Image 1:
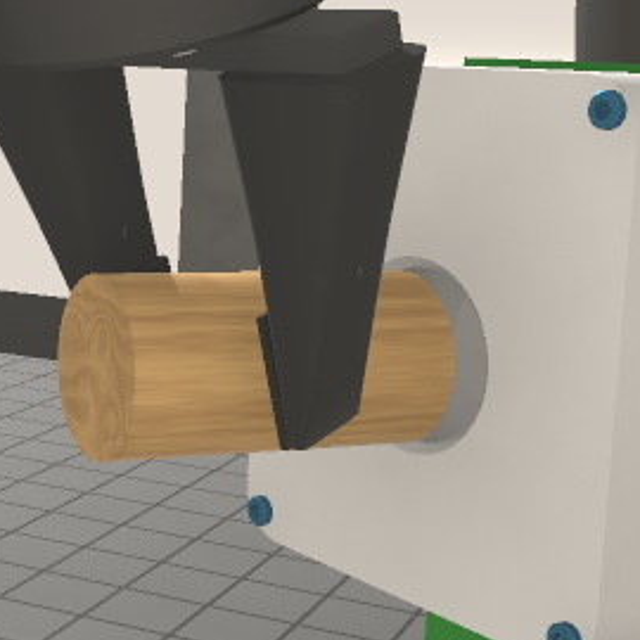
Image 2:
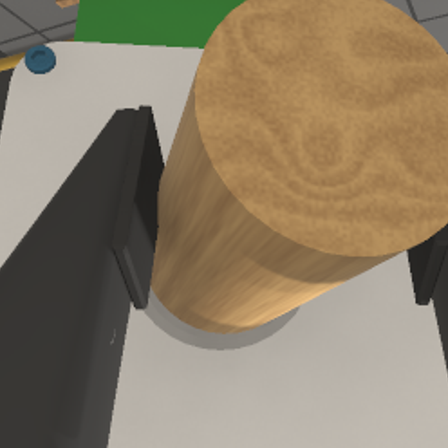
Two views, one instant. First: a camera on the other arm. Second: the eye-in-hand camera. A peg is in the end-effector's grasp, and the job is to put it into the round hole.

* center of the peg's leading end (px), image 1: (401, 356)
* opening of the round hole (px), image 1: (413, 355)
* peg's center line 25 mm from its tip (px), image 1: (282, 360)
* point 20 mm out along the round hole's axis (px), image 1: (329, 364)
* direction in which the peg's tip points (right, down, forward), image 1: [0.91, 0.00, 0.41]
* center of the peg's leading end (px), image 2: (225, 248)
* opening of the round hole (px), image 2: (222, 251)
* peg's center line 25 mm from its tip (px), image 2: (258, 209)
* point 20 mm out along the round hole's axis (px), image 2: (228, 220)
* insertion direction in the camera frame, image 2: [-0.12, 0.42, 0.90]
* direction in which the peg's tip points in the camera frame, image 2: [-0.26, 0.39, 0.88]
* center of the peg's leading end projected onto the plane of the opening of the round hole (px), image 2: (224, 251)
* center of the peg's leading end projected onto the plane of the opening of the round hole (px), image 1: (411, 355)
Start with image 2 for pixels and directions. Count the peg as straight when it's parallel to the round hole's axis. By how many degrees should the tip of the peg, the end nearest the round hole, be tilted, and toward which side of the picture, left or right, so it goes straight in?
8.6° to the right
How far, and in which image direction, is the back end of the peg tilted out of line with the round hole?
8.6° to the right
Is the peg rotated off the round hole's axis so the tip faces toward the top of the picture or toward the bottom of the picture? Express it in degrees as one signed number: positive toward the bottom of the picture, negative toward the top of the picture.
-0.9
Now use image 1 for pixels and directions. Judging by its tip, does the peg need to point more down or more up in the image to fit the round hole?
up
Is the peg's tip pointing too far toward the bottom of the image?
Yes
